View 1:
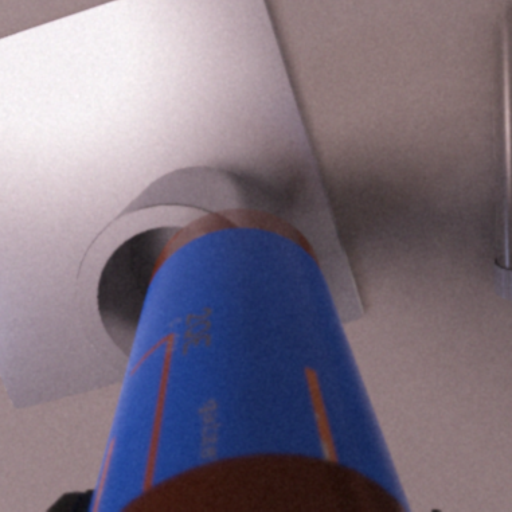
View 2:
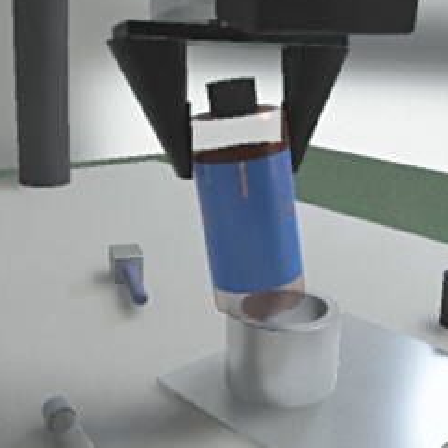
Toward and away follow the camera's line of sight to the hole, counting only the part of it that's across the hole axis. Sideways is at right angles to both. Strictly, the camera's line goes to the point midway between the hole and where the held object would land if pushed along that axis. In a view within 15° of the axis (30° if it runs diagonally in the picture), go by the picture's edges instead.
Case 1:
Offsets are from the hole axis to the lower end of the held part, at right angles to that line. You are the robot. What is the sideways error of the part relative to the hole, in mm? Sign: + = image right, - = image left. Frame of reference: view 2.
-10 mm
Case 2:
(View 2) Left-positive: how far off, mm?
10 mm
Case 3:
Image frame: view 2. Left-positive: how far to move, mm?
-10 mm
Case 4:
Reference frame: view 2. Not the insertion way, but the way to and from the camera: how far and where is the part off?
17 mm too close to the camera
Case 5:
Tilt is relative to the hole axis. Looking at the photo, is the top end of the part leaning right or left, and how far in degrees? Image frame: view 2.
Left, 9°
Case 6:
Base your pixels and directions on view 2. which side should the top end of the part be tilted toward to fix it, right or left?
right
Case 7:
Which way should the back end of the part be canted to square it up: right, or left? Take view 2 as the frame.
It should be canted right.
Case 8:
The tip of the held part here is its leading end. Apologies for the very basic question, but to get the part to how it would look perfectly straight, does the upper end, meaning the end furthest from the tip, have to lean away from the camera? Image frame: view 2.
Yes
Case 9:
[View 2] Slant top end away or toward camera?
away
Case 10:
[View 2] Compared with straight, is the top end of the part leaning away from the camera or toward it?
Toward
